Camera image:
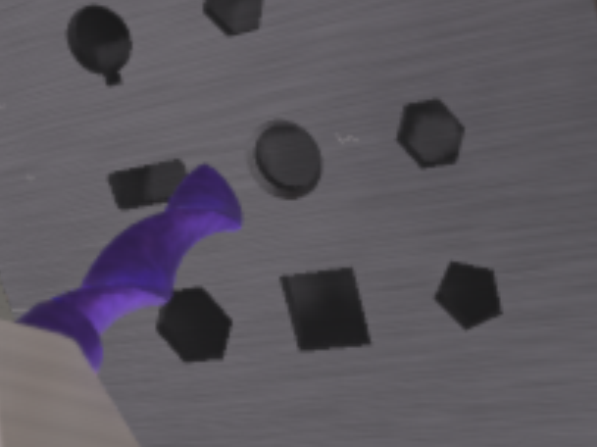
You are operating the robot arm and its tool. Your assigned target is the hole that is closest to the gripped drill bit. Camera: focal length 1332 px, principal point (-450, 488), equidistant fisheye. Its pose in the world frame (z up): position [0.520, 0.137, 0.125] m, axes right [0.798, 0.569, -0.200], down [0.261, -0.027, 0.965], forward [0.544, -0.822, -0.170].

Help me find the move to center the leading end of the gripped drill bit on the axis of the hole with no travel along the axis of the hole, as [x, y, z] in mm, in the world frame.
[2.2, -1.7, 2.3]
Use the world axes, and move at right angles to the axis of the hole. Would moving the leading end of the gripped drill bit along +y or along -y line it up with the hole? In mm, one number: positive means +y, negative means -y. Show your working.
Move right ≈ 0.5 mm, along [0.40, 0.81, 0.42]
Move down in the image ≈ 3.6 mm, along [0.56, -0.58, 0.59]
y: 0.5 × 0.81 + 3.6 × -0.58 = -1.7 mm
So: -1.7
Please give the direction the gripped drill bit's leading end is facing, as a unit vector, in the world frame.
[0.72, 0.01, -0.70]
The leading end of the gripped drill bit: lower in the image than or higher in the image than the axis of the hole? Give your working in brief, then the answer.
Leading end at (220, 196), hole at (283, 159)
Gap along the axis ≈ 24.4 mm
Pushed straight in, it lands at (288, 132)
Its miss has a component of 27.4 px up in the image
Scale that way ≈ 7.56 px/mm
Offset = 27.4 / 7.56 = 3.6 mm
So: higher
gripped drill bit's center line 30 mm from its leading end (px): (100, 307)
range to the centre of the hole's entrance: 16.9 cm
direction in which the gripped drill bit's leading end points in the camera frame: [0.71, -0.49, 0.50]
